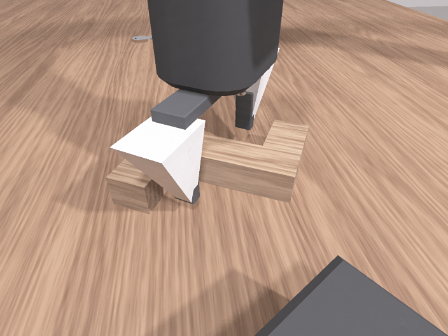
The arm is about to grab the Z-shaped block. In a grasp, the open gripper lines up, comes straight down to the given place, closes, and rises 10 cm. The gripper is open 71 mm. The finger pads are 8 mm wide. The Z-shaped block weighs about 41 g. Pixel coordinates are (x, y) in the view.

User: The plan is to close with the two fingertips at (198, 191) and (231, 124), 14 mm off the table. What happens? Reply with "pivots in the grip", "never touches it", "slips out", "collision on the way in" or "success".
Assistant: success
